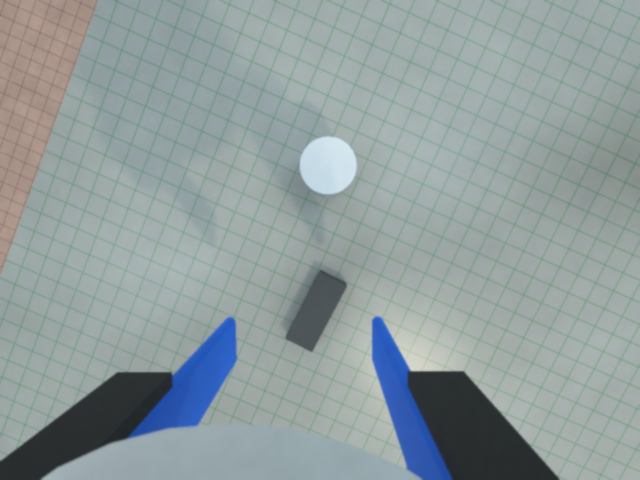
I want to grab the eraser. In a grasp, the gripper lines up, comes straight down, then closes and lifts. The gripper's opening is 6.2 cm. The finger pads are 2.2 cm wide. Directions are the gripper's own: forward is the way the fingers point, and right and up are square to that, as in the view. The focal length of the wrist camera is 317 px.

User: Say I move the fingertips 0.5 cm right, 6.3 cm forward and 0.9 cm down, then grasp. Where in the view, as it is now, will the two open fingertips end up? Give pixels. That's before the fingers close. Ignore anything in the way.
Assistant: (270, 315) and (364, 314)

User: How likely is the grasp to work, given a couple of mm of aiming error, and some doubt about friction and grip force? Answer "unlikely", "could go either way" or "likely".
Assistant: could go either way
